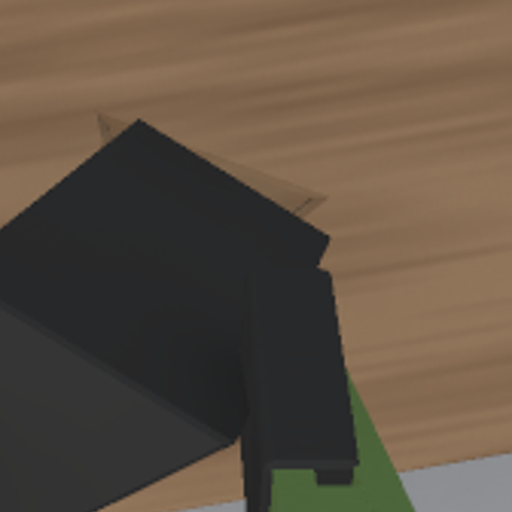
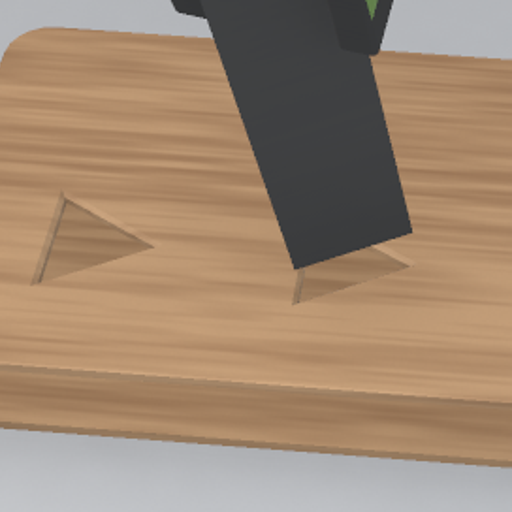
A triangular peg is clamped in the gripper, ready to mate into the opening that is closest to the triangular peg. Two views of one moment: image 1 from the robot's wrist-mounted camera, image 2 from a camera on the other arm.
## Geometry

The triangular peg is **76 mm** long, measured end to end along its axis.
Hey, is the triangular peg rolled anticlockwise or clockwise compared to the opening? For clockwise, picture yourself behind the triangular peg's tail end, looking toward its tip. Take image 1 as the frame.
clockwise
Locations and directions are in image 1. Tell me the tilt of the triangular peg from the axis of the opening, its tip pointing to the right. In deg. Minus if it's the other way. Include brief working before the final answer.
Tip at (203, 231)
50 mm back along its center line: (114, 346)
If it were straight, that would be at (211, 332)
The difference has a component of 97.7 px to the left
At about 10.62 px/mm, that's 97.7 / 10.62 = 9.2 mm
Its tail end leans asin(9.2 / 50) = 11° that way, so its tip points to the right
Final answer: +11
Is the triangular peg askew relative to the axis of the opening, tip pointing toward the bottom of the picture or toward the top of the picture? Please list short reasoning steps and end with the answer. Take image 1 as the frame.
Tip at (203, 231)
50 mm back along its center line: (114, 346)
If it were straight, that would be at (211, 332)
The difference has a component of 14.7 px toward the bottom of the picture
At about 10.26 px/mm, that's 14.7 / 10.26 = 1.4 mm
Its tail end leans asin(1.4 / 50) = 2° that way, so its tip points toward the top of the picture
Final answer: up
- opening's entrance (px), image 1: (189, 221)
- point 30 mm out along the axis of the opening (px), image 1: (191, 272)
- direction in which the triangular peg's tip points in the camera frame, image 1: [0.12, -0.27, 0.95]
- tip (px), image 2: (346, 229)
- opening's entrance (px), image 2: (340, 258)
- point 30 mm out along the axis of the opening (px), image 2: (334, 153)
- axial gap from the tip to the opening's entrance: 8.7 mm
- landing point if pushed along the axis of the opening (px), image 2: (347, 258)
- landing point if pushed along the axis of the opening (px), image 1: (202, 217)
